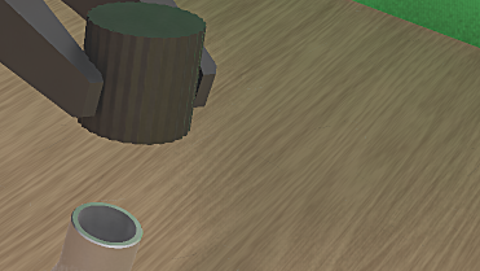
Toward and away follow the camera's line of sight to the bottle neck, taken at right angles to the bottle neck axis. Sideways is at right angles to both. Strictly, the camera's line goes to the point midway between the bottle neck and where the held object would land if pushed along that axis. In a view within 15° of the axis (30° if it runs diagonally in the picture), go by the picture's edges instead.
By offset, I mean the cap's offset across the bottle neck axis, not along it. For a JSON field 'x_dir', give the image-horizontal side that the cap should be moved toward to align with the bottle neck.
right

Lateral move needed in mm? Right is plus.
1.0 mm

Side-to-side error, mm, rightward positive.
-1.0 mm

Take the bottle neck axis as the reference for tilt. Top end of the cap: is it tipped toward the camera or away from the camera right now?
away

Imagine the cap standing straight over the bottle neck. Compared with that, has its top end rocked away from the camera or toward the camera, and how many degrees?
Away from the camera, 7 degrees.

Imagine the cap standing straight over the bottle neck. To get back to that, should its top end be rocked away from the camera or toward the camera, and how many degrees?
Toward the camera, 7 degrees.

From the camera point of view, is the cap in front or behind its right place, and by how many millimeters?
In front, 1.3 mm

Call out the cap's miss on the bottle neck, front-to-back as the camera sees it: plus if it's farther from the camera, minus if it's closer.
-1.3 mm

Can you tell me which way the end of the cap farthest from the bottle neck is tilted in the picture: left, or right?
Left
